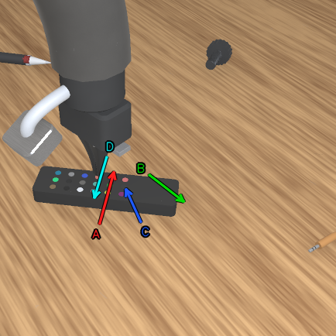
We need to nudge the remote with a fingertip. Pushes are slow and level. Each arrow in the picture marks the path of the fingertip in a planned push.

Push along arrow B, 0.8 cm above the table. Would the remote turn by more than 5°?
Yes.
